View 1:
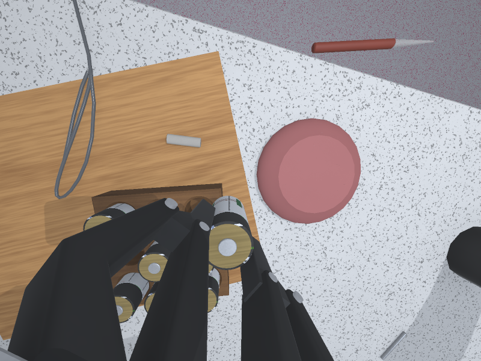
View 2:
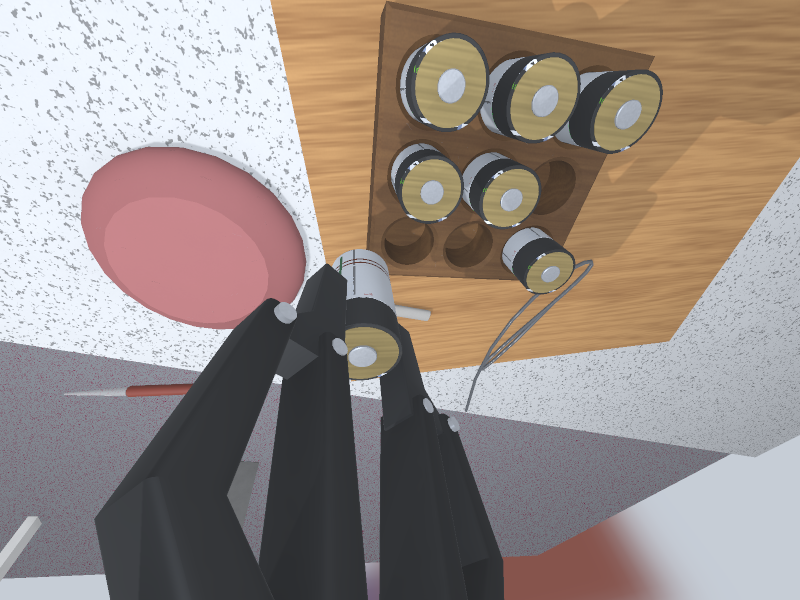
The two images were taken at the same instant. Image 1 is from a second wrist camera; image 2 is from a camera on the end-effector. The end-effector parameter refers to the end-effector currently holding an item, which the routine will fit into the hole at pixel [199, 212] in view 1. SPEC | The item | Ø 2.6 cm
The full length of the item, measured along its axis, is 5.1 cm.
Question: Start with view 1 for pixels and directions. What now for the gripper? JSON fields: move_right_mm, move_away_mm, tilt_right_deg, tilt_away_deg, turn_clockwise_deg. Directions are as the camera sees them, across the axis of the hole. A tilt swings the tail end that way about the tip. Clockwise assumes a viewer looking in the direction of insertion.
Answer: {"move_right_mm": -22.5, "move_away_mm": 14.1, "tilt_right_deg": 0, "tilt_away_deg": 0, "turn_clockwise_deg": 0}
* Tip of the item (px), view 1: (227, 212)
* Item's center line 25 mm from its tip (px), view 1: (227, 225)
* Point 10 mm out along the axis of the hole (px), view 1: (197, 216)
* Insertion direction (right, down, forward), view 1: [-0.07, -0.16, 0.98]
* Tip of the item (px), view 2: (360, 274)
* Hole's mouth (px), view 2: (409, 244)
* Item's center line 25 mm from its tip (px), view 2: (361, 307)
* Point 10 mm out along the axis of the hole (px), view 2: (413, 253)
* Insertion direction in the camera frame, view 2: [-0.13, -0.59, 0.80]
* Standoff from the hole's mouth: 22.1 mm
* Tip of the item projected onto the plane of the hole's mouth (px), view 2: (359, 252)
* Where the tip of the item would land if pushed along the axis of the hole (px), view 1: (227, 203)
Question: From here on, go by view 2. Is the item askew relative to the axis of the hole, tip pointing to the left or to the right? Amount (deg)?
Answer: 0°
